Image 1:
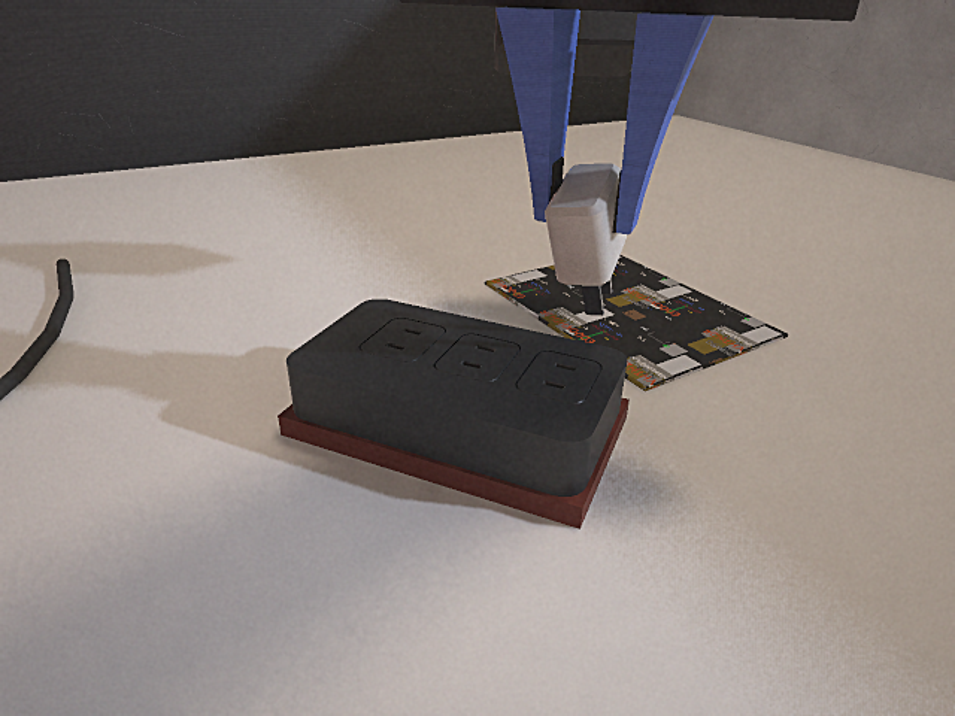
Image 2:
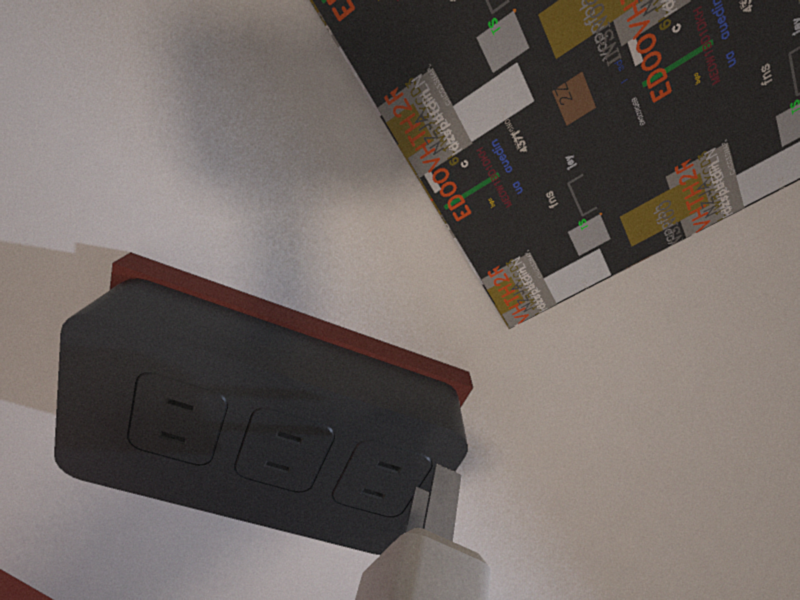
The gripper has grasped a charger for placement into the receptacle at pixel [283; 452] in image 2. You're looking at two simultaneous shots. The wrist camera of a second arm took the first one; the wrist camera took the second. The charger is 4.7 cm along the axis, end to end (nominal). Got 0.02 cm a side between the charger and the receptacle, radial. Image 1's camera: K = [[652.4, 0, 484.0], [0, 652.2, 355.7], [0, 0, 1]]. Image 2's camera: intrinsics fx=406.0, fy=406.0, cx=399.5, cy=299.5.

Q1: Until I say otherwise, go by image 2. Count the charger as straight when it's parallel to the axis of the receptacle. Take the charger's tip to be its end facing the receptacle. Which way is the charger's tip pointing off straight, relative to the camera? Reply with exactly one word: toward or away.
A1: toward

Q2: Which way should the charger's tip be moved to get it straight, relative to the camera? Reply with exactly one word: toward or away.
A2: away

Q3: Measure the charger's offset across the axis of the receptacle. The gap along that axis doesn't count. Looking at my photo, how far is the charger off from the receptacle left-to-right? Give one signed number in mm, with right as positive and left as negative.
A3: +41.0 mm

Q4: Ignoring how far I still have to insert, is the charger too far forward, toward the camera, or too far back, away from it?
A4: It's too far forward.

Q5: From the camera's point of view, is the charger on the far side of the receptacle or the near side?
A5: The near side

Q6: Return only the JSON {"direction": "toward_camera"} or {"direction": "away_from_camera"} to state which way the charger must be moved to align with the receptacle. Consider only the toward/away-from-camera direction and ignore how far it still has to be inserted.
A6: {"direction": "away_from_camera"}

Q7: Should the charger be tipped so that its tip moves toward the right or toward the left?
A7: Its tip should move toward the left.
